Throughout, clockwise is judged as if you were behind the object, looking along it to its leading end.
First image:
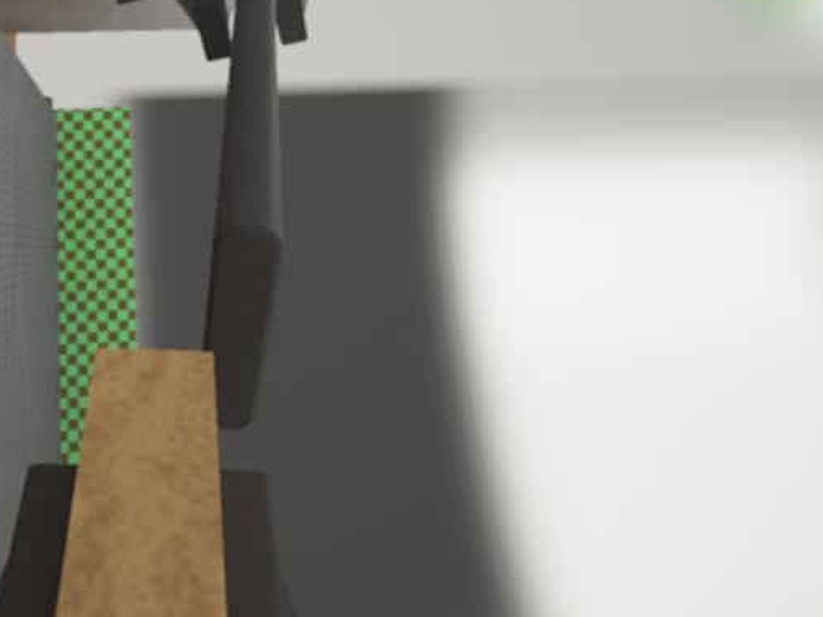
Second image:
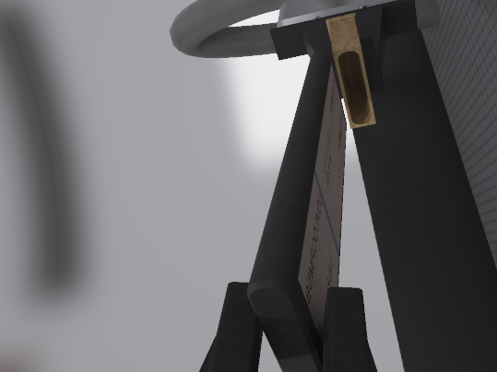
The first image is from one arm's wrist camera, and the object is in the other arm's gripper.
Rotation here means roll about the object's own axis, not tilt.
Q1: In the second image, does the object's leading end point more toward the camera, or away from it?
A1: away

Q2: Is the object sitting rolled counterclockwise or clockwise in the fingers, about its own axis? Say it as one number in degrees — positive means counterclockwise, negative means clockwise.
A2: +16.8
